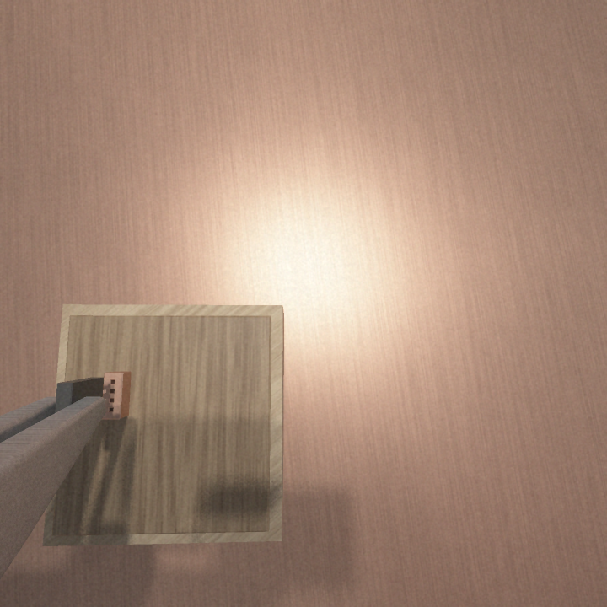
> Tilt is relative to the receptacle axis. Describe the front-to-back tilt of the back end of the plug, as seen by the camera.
Leaning toward the camera
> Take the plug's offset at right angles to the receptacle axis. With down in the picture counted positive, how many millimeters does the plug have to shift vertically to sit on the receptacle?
0.7 mm
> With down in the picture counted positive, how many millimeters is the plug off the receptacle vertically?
-0.7 mm
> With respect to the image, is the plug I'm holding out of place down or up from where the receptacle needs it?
up
